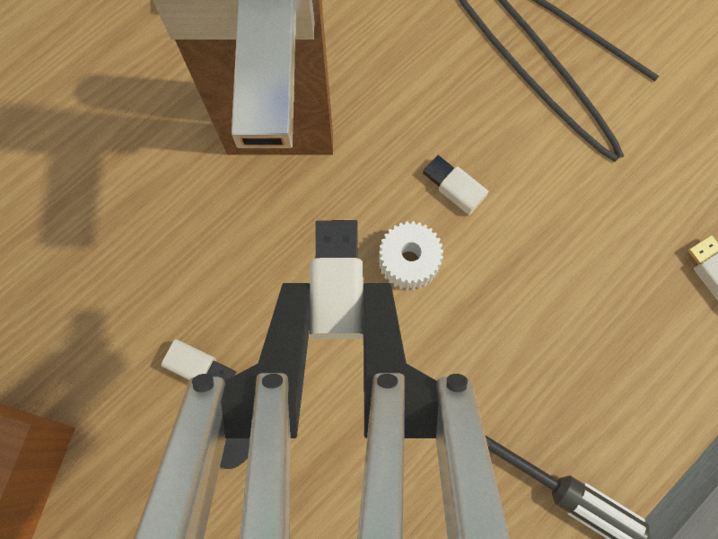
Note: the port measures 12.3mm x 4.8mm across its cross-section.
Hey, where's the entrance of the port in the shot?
(262, 141)
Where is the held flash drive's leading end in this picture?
(336, 222)
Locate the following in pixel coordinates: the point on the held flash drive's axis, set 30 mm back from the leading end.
(336, 325)
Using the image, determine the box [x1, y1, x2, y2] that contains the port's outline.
[241, 138, 282, 144]
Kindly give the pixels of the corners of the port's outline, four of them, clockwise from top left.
(241, 138), (281, 138), (282, 144), (244, 144)
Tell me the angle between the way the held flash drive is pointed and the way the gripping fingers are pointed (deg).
46°
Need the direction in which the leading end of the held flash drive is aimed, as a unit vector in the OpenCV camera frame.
[-0.01, -0.97, 0.26]
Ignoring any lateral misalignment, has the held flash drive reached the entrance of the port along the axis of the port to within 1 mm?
no
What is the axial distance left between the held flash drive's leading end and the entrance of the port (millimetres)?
30.8 mm
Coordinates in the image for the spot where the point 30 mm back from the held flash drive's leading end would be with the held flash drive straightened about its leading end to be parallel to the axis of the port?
(335, 325)
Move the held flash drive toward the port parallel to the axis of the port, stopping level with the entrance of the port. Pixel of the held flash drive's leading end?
(337, 125)
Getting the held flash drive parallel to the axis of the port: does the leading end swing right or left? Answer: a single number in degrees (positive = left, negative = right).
0
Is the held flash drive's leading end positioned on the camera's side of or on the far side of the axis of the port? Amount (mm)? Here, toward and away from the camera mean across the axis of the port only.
camera's side, 13.6 mm
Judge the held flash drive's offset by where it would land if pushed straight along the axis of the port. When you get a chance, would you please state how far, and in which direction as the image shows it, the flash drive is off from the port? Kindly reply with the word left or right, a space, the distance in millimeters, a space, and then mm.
right 22.9 mm
